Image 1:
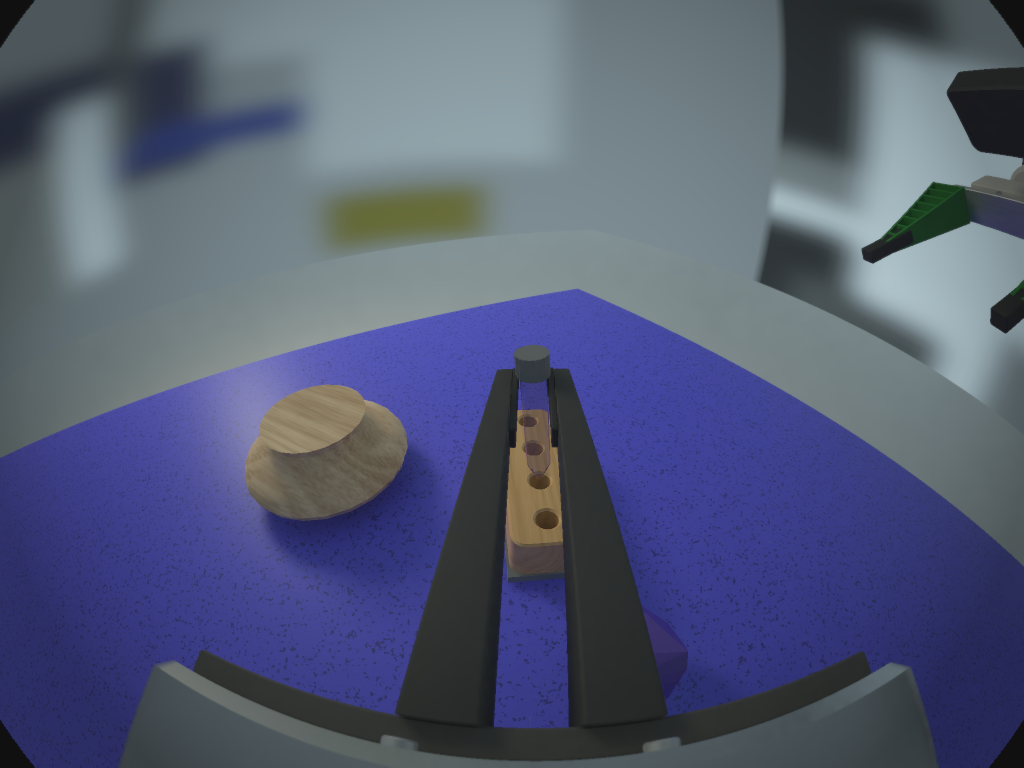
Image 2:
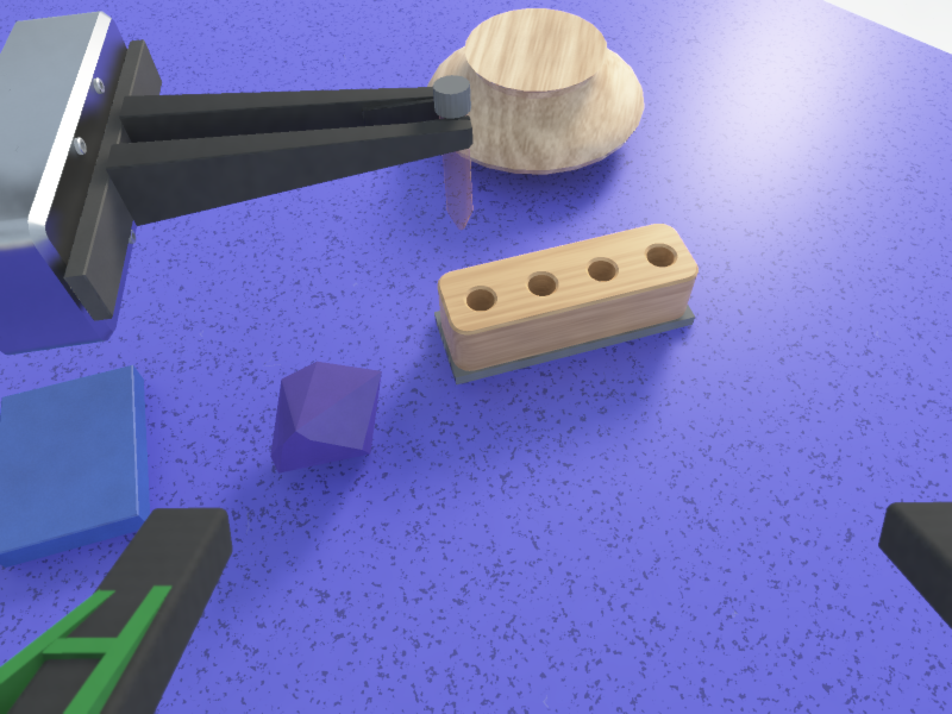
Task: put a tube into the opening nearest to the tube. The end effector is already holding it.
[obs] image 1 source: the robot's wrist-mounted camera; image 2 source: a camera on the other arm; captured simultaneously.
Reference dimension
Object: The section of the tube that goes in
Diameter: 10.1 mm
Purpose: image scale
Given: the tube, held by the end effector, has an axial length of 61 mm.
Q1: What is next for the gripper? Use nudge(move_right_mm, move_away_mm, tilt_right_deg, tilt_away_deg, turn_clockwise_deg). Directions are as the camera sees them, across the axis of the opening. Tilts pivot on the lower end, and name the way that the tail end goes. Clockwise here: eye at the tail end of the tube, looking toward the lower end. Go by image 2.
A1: nudge(6.6, -6.2, 1, -6, 0)
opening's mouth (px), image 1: (547, 518)
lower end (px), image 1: (539, 476)
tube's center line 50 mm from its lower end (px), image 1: (533, 380)
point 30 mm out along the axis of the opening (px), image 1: (552, 479)
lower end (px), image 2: (461, 227)
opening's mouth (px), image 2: (480, 298)
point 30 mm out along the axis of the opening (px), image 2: (478, 251)
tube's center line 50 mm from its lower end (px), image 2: (453, 115)
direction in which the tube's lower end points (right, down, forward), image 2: [0.04, 0.65, 0.76]
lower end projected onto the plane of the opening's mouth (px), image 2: (464, 288)
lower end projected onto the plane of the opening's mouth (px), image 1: (534, 527)
